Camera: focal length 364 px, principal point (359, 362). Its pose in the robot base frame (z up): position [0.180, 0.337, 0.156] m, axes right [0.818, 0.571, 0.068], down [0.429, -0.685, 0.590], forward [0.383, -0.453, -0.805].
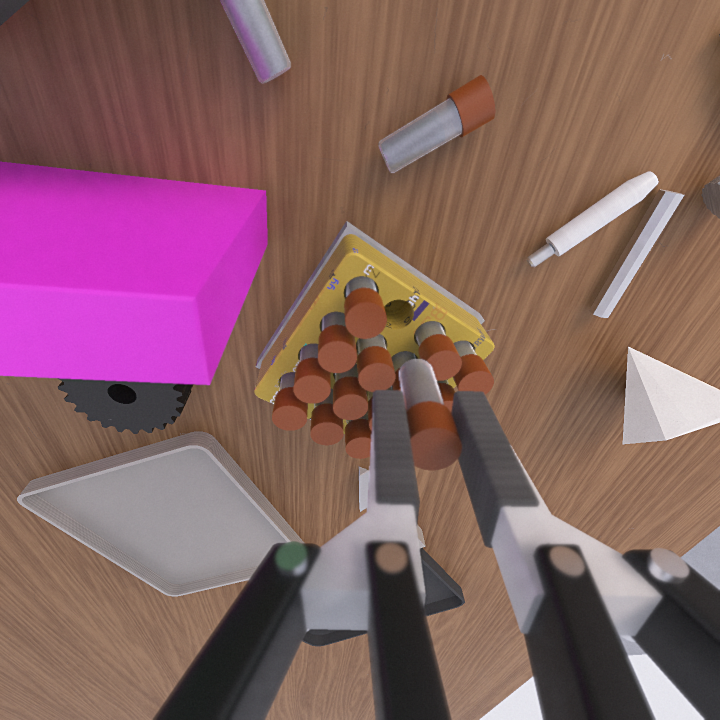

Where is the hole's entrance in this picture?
(397, 314)
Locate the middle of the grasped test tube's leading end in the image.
(415, 372)
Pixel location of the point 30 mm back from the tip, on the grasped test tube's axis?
(428, 428)
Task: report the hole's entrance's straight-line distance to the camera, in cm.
14.6 cm
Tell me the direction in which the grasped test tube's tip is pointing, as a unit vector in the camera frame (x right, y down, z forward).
[0.02, -0.48, 0.88]
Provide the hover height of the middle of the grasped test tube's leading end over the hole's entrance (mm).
30.1 mm
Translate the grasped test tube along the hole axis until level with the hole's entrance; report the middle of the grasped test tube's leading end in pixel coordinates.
(401, 327)
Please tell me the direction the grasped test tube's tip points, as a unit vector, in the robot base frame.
[0.15, -0.06, -0.99]
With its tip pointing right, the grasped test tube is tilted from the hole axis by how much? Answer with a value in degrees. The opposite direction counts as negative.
2.2
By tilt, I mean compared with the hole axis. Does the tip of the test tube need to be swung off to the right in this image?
No.
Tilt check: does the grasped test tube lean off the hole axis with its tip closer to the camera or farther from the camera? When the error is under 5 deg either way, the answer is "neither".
farther
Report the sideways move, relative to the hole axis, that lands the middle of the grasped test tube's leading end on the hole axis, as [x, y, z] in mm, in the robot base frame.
[-4.9, 3.4, 0.0]
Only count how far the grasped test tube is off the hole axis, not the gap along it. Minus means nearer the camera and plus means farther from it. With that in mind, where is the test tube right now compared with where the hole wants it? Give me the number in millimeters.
+6.0 mm
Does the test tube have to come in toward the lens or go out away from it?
in
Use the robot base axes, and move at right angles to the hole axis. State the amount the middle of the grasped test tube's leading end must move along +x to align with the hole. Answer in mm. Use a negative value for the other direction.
-4.9
